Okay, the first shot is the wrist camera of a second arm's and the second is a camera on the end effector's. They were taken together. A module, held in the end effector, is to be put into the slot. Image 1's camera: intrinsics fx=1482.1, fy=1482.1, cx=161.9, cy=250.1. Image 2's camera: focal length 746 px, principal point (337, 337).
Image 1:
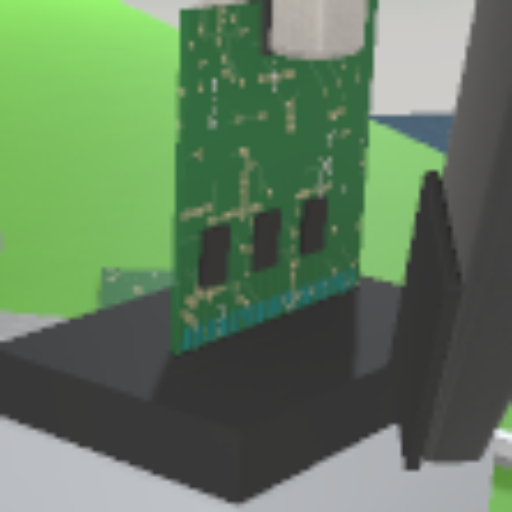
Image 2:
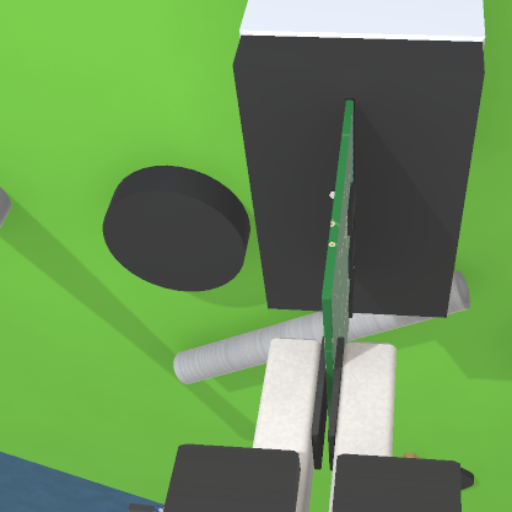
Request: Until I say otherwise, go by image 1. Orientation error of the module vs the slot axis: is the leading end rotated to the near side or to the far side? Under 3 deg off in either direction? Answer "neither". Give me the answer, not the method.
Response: neither
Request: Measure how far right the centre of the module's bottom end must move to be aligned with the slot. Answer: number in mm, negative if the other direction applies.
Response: 0
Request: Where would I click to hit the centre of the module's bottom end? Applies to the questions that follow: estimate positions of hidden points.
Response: (271, 317)
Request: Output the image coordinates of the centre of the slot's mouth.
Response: (270, 317)
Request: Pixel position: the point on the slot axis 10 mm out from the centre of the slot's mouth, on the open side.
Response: (273, 262)
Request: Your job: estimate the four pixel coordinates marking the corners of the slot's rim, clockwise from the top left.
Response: (167, 353), (349, 284), (359, 287), (177, 356)
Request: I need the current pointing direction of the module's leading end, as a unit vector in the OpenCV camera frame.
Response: [-0.03, 0.96, 0.27]
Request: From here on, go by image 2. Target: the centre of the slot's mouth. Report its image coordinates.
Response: (350, 195)
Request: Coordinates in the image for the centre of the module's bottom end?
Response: (350, 195)
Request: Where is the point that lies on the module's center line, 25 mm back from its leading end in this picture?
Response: (342, 273)
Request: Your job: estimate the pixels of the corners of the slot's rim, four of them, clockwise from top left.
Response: (344, 99), (354, 99), (354, 270), (346, 270)
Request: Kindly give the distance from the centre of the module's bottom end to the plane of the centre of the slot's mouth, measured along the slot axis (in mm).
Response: 0
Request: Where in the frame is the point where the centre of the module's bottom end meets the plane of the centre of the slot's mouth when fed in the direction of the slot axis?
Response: (350, 195)
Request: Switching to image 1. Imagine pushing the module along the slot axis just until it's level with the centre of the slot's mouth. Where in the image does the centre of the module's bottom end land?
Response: (271, 318)
